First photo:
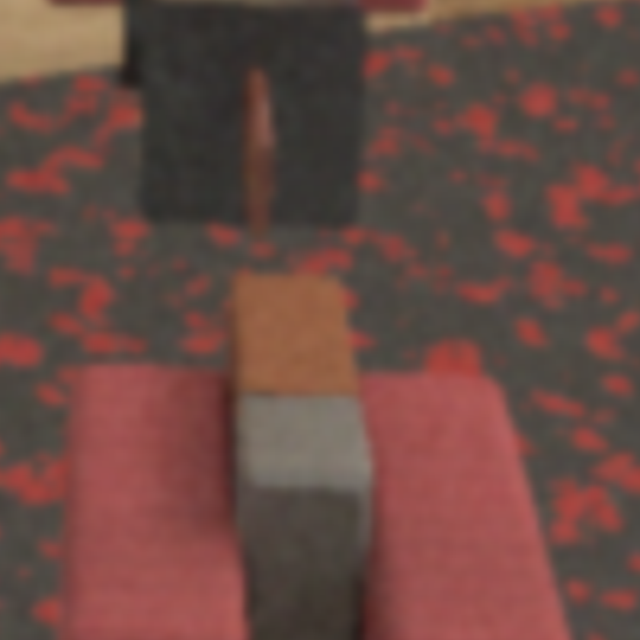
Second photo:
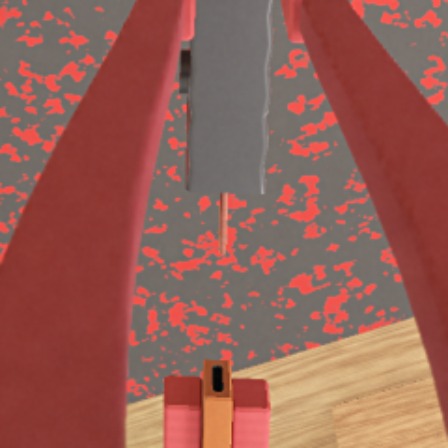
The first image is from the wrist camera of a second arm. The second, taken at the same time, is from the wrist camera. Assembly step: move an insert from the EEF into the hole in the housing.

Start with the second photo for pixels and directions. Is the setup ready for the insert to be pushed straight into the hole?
Yes. It's lined up and straight, so push it straight in.
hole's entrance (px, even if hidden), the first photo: (280, 371)
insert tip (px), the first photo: (260, 190)
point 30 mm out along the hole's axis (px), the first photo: (259, 174)
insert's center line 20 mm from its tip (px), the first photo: (249, 86)
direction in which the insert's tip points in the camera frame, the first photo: [-0.04, 0.32, -0.94]
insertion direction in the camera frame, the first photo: [-0.04, 0.32, -0.94]
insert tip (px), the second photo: (222, 244)
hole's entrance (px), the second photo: (217, 378)
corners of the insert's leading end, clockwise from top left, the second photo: (218, 234), (224, 234), (226, 255), (219, 255)
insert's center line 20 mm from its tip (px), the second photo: (226, 136)
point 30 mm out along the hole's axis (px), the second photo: (222, 229)
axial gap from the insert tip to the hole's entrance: 27 mm
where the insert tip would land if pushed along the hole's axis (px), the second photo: (217, 378)
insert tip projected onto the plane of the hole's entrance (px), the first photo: (280, 371)
